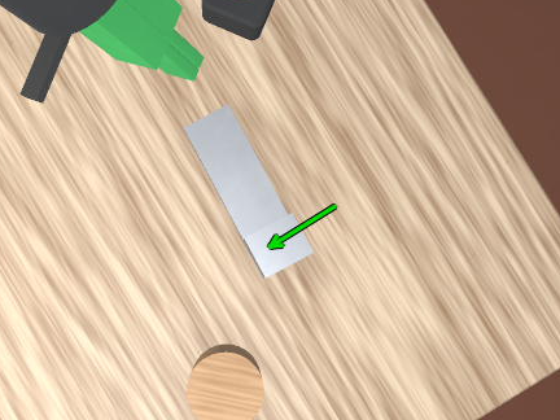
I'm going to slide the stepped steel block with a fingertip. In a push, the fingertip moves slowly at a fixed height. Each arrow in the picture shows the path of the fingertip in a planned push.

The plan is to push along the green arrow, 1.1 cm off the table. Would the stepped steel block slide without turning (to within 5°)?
No.
